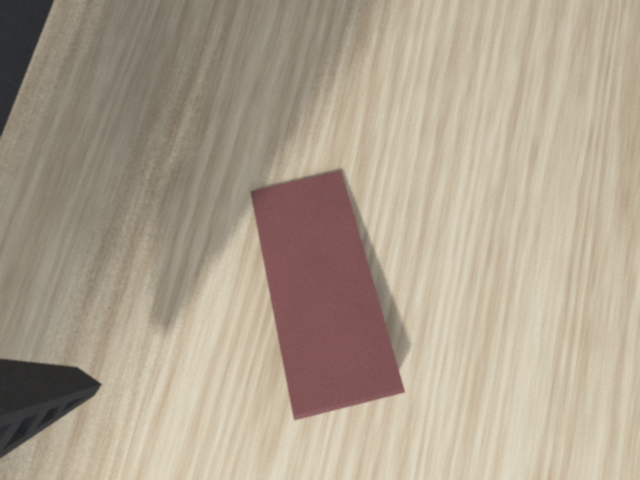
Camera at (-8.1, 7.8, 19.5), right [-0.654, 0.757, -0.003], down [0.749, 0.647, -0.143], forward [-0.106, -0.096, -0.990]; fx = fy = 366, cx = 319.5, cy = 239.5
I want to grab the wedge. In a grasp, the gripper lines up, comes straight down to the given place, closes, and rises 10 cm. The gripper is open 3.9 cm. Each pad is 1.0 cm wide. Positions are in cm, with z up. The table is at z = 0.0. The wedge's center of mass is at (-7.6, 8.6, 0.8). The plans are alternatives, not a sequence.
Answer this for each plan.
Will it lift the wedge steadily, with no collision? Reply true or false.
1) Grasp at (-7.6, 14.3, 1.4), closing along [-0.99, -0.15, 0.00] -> false
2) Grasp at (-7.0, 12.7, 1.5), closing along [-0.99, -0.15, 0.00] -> false
